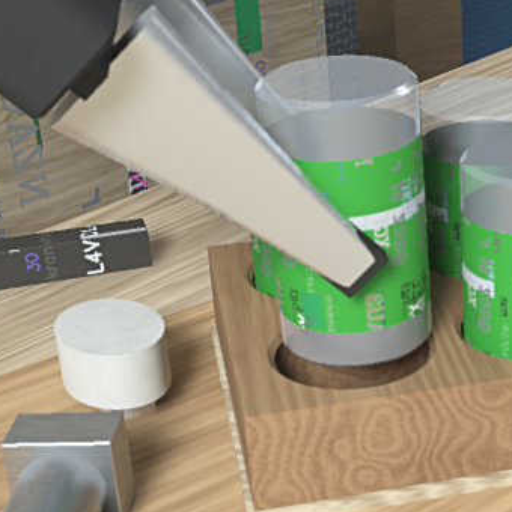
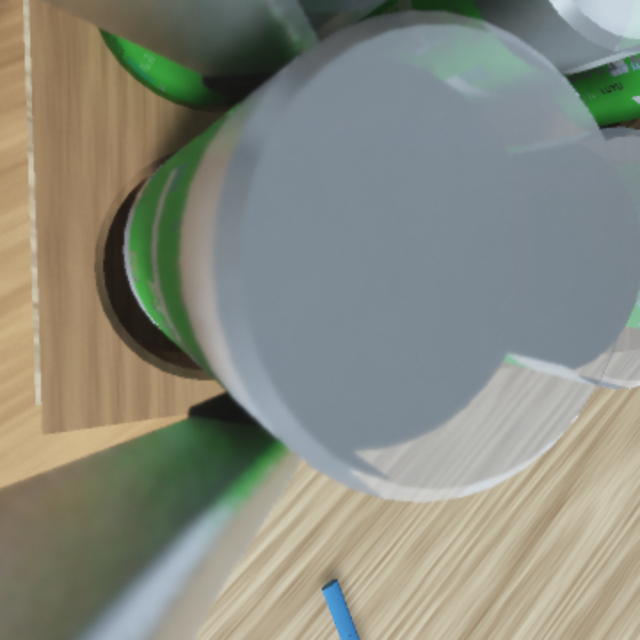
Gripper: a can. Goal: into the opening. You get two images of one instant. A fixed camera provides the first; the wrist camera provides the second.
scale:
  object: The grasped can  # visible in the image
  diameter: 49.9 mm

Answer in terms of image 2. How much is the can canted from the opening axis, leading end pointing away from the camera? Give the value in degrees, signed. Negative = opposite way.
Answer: 1
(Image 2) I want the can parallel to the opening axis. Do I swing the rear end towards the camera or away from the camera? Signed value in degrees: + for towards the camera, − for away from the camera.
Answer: -1
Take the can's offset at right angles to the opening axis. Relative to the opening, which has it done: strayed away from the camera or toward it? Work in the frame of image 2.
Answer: away
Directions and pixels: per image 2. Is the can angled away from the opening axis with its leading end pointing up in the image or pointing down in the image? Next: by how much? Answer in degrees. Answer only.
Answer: 0 deg
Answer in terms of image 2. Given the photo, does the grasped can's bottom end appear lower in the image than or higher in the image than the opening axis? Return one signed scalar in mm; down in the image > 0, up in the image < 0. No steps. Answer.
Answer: -4
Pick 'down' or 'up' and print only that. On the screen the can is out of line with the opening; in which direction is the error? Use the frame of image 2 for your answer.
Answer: up
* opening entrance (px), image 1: (352, 347)
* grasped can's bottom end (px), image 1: (358, 333)
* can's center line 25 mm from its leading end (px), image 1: (352, 266)
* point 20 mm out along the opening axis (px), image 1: (348, 294)
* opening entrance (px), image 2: (218, 262)
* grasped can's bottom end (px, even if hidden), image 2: (232, 247)
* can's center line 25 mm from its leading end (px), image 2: (264, 248)
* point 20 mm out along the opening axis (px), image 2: (242, 265)
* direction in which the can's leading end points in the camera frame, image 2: [-0.38, 0.00, 0.93]
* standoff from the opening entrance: 3 mm
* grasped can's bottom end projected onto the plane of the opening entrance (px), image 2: (229, 247)
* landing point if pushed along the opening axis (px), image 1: (358, 341)
